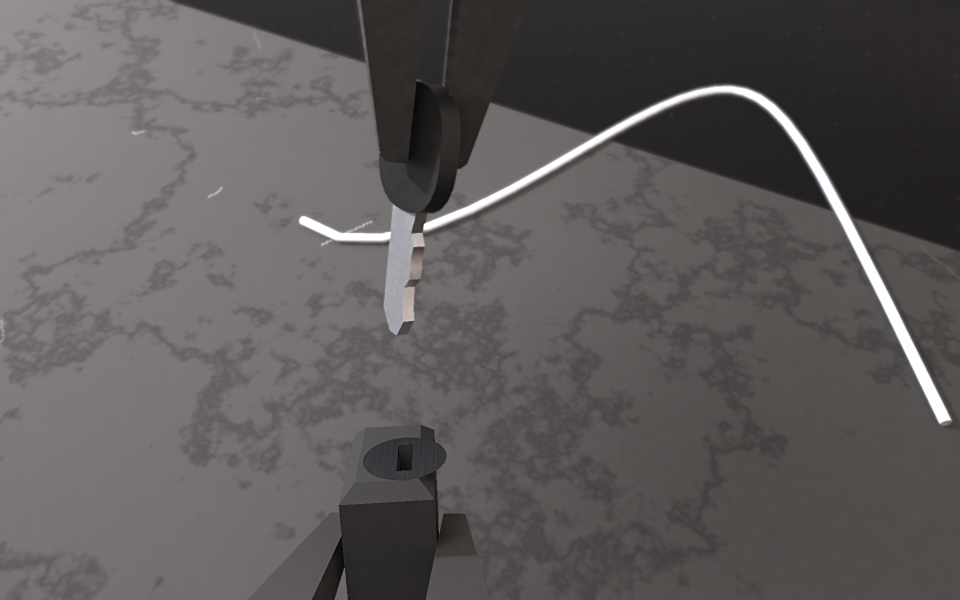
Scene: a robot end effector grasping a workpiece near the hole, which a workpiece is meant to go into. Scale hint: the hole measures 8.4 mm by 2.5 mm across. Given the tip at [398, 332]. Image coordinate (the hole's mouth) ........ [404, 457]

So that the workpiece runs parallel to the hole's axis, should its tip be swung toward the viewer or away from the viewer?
toward
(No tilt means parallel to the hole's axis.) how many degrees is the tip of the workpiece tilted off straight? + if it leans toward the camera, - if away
-3°
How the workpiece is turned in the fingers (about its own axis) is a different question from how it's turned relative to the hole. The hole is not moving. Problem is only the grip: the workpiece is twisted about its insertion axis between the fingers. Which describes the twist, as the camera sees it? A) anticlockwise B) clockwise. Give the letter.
A
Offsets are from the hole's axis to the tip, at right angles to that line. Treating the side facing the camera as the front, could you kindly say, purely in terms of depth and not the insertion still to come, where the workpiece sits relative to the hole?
Behind it
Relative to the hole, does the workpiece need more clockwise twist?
Yes.
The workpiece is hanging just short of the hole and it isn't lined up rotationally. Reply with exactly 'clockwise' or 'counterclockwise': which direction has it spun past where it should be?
counterclockwise
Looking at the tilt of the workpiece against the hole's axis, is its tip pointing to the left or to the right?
left
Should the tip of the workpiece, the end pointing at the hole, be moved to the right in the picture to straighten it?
Yes
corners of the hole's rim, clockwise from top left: [398, 445], [413, 444], [411, 470], [396, 471]
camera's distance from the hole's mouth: 11.6 cm
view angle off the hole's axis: 61°
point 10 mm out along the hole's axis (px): [401, 402]
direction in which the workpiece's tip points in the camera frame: [-0.13, 0.94, 0.32]
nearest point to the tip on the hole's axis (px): [397, 335]
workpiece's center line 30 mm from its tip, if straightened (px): [386, 138]
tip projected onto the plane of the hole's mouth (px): [406, 453]
